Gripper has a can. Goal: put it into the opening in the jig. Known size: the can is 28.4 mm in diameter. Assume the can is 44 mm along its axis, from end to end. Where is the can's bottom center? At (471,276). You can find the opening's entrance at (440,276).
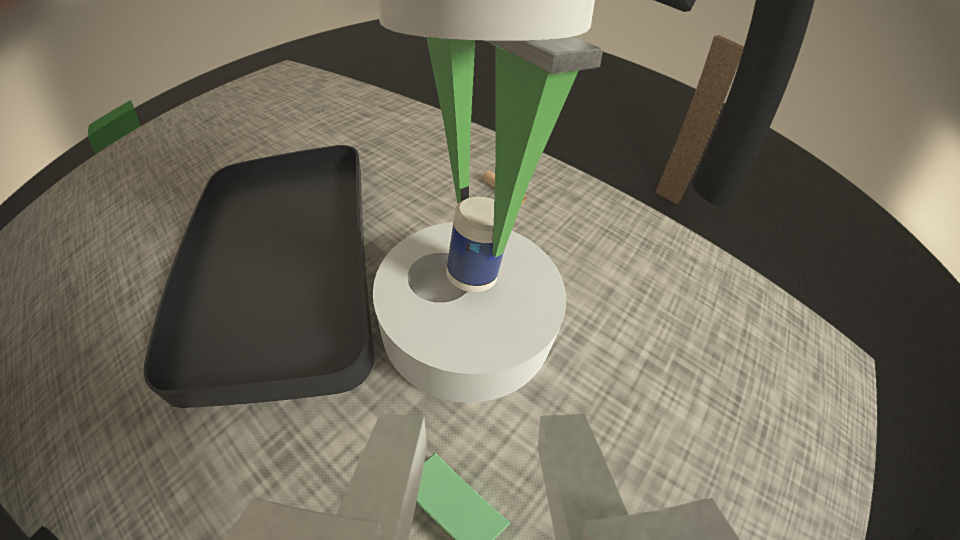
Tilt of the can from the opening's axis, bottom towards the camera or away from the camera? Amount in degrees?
towards, 5 deg
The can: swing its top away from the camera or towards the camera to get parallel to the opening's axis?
towards
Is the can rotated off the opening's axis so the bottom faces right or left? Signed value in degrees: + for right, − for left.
-5
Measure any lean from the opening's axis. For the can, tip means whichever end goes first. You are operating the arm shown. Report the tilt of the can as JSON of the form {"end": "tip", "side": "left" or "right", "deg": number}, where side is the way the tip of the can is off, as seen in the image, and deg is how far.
{"end": "tip", "side": "left", "deg": 5}
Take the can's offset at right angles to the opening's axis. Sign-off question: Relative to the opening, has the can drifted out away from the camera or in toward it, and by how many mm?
In toward the camera, 3.9 mm
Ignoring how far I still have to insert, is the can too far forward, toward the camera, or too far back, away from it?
It's too far forward.
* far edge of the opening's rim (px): (442,252)
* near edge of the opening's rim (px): (438,302)
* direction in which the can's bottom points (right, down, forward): [-0.17, 0.73, 0.66]
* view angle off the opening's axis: 41 deg
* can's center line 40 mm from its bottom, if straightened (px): (476,221)
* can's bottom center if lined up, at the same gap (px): (440,269)
